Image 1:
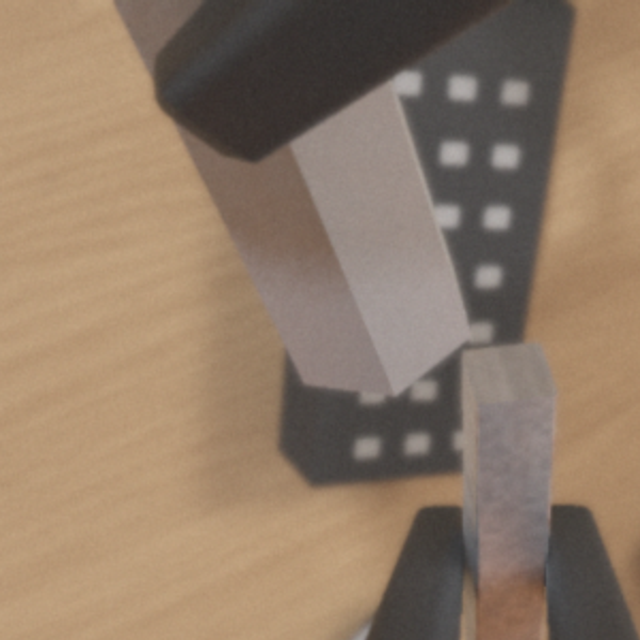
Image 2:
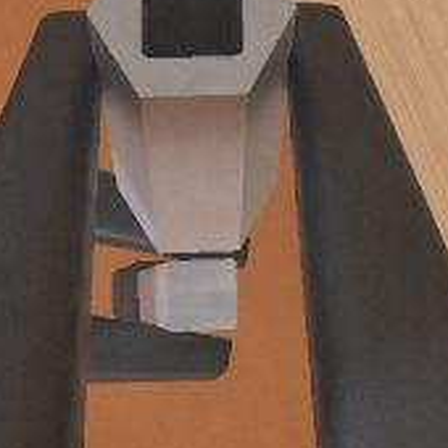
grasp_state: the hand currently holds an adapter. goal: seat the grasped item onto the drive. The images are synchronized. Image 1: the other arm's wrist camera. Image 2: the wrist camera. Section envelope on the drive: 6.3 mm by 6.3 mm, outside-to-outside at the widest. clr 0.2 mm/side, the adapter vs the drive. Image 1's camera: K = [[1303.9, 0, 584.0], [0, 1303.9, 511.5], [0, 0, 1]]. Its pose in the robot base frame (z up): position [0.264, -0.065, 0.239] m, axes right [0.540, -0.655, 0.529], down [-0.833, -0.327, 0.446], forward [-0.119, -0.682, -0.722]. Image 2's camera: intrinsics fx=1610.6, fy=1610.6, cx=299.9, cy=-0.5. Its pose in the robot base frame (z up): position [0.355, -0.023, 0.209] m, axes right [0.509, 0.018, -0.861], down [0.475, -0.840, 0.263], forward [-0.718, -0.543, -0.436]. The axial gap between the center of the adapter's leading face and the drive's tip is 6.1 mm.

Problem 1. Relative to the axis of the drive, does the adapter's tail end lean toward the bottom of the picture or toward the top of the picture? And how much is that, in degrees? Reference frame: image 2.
Up, 13.6°
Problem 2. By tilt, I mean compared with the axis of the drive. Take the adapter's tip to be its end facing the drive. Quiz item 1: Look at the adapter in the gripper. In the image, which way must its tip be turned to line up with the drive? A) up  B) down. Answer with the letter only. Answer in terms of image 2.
A
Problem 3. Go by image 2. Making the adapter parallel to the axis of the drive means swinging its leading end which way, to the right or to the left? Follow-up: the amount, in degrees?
Left, 5.1°
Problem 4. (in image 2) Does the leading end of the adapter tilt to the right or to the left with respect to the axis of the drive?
Right
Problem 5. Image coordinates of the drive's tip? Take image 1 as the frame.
(509, 372)
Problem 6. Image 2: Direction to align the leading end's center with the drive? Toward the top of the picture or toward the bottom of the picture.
Down
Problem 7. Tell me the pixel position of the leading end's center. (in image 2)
(197, 186)
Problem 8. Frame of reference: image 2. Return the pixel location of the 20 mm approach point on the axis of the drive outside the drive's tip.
(222, 295)
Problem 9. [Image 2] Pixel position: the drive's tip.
(202, 295)
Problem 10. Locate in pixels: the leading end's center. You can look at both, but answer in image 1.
(382, 328)
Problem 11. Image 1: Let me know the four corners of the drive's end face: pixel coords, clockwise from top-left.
(460, 350), (540, 341), (559, 395), (476, 405)
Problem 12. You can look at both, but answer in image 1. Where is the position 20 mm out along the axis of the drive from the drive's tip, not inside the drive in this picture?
(515, 140)
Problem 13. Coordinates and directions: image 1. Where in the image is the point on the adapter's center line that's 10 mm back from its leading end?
(339, 223)
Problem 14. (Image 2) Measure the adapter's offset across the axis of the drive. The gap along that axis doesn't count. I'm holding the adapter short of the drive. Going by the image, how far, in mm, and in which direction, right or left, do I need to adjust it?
1.0 mm, right
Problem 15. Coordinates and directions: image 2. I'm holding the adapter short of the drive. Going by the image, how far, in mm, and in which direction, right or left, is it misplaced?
1.0 mm, left
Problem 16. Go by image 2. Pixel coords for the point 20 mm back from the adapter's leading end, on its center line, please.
(194, 109)
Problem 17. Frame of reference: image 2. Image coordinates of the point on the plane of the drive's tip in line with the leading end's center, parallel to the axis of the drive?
(192, 190)
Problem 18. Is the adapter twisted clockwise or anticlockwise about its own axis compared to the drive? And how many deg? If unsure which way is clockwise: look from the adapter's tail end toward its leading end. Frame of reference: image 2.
Clockwise, 0.6°
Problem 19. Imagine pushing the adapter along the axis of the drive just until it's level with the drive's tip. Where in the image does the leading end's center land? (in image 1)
(386, 392)
